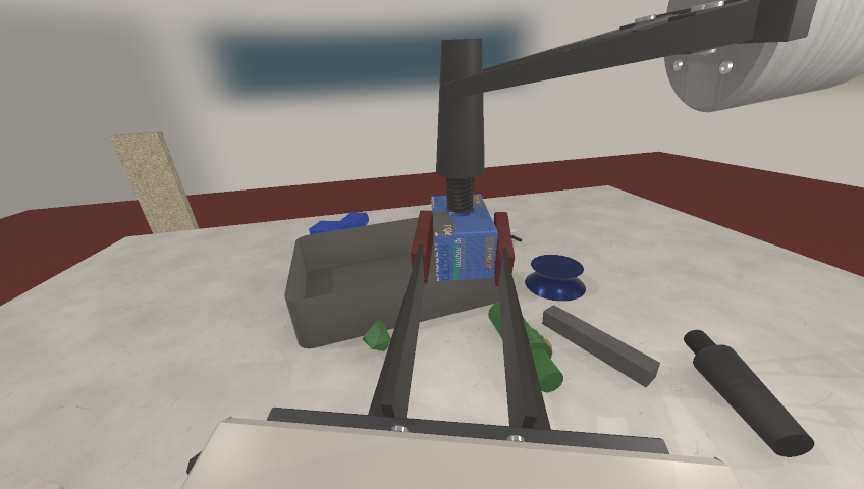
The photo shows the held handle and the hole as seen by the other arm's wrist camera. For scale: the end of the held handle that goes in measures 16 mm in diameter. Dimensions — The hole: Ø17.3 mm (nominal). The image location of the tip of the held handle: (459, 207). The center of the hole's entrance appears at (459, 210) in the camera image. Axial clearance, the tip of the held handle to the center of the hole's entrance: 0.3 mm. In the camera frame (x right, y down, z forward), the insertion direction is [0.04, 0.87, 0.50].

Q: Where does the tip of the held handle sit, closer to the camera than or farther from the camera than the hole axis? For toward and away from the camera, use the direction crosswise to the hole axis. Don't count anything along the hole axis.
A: Farther

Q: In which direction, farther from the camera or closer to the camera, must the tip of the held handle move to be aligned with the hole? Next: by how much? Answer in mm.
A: Closer, 3.3 mm

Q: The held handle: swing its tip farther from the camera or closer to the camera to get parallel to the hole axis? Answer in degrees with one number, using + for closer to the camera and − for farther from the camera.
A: 1

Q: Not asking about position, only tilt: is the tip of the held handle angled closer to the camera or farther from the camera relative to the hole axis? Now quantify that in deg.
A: Farther, 1 degree

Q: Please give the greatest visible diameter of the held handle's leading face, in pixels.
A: 24 px

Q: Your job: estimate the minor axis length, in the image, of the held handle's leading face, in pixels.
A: 11 px

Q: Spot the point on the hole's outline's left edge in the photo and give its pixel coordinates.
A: (445, 210)

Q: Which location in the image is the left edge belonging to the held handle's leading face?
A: (447, 207)

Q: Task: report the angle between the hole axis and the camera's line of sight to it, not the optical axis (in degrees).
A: 65 degrees

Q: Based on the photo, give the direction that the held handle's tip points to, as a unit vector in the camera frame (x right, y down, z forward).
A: [0.03, 0.85, 0.52]

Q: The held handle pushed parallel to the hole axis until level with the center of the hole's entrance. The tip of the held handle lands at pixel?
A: (459, 207)

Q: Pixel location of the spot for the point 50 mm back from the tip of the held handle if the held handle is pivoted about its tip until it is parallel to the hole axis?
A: (459, 119)
